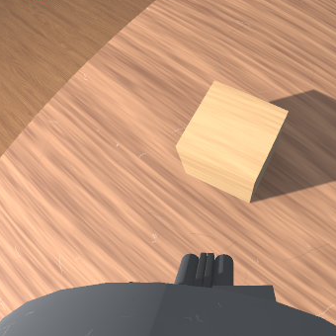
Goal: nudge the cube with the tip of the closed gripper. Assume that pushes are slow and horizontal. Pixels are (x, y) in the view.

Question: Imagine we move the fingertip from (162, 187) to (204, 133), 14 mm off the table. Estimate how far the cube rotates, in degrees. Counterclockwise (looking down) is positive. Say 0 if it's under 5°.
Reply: -32
